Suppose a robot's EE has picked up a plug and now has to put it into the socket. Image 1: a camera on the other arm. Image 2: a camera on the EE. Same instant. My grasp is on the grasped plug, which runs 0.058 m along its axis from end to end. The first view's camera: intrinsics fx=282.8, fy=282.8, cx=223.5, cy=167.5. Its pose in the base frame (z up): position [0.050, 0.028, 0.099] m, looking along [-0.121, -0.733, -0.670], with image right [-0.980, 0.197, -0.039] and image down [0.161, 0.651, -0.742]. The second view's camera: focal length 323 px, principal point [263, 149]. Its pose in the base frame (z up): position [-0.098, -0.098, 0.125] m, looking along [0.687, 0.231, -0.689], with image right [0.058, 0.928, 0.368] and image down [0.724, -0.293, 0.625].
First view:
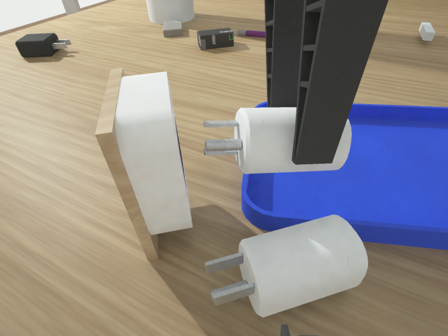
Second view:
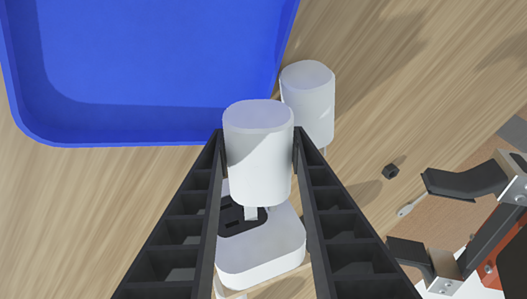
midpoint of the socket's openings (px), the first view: [180, 152]
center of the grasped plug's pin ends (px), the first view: [204, 141]
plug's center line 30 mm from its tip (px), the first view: [272, 139]
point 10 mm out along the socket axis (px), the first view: [201, 149]
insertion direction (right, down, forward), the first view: [-0.98, 0.16, -0.12]
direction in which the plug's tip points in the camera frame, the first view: [-0.99, 0.04, -0.12]
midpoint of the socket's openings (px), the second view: [237, 211]
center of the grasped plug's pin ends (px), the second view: [261, 209]
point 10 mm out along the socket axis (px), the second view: [235, 200]
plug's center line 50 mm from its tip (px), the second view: [258, 129]
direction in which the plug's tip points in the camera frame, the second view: [0.02, 0.80, 0.60]
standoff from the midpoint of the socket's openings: 11.0 mm
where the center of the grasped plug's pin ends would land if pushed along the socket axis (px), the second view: [262, 221]
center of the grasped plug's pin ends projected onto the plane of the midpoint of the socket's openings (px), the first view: [178, 145]
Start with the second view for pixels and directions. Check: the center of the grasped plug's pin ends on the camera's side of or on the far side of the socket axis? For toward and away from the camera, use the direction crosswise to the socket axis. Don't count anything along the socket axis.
camera's side
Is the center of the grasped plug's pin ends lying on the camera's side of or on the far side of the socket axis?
camera's side
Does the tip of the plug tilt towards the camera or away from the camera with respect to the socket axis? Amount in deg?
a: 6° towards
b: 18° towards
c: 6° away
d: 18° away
a
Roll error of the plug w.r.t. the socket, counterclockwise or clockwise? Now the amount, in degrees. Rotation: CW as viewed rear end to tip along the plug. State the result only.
clockwise, 20°
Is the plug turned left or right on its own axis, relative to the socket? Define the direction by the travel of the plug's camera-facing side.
left
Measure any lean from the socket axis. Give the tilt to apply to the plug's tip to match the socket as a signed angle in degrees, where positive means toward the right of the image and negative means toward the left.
+3°
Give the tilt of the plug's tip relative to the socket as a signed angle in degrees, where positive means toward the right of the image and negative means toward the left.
-3°
